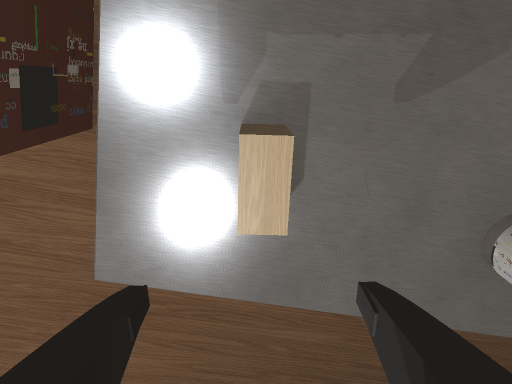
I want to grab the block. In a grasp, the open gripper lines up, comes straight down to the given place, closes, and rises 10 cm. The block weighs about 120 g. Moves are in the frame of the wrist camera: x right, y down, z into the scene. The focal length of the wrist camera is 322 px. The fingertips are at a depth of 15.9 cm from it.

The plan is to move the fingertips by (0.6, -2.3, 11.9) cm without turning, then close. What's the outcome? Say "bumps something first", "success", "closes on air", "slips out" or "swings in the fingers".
success

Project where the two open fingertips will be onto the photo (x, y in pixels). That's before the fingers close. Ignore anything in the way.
(201, 223) and (320, 222)

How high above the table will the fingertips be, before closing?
3.9 cm
